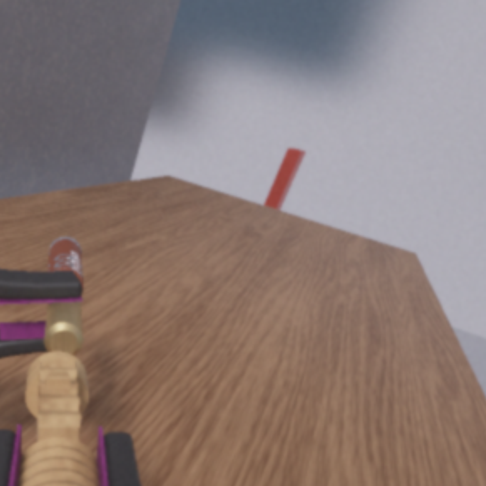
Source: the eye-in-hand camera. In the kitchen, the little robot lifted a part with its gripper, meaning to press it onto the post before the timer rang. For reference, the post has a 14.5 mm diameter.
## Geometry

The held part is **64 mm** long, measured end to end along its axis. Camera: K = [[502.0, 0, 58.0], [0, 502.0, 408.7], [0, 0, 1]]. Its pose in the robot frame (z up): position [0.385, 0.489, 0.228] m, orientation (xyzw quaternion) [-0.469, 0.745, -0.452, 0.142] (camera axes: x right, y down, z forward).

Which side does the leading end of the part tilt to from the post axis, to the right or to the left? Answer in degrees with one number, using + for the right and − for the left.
-1
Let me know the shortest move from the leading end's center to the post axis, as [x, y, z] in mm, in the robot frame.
[-1.2, -1.9, -0.9]
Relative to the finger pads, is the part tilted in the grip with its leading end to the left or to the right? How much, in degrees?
1° left
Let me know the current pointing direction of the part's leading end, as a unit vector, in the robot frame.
[0.85, -0.53, -0.03]
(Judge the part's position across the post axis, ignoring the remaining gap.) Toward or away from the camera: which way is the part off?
Toward the camera
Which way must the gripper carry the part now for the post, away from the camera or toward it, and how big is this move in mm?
Away from the camera, 1 mm.
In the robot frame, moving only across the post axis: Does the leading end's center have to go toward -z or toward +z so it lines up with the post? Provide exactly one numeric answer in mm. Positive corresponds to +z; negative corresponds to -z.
-1
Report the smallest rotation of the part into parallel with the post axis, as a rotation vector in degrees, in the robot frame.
[0, 0, -1]
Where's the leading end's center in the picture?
(56, 377)
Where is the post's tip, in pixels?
(63, 343)
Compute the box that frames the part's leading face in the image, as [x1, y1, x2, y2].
[27, 351, 86, 402]
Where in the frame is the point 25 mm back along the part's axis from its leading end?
(57, 422)
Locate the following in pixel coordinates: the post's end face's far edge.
(63, 355)
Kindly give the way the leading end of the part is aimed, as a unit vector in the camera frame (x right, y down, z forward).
[-0.01, -0.54, 0.84]
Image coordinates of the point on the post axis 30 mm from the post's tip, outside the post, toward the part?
(63, 384)
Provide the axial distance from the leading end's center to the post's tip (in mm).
29
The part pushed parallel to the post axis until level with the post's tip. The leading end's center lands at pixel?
(58, 339)
